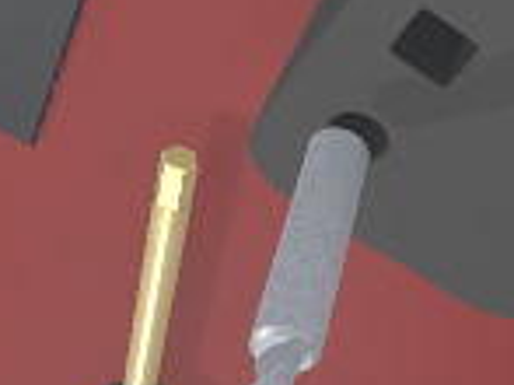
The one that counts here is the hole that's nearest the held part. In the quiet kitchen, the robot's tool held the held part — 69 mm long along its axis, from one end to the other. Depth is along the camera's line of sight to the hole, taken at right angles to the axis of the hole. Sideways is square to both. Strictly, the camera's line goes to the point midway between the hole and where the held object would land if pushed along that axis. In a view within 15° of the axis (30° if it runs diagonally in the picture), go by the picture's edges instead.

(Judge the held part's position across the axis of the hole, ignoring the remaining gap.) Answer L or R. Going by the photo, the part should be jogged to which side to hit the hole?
R

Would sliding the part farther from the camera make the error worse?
No

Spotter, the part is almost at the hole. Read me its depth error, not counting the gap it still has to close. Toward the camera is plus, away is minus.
+3.0 mm

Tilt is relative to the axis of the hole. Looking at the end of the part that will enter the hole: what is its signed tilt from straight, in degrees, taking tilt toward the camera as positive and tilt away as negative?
-4°

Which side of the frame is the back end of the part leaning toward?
Right
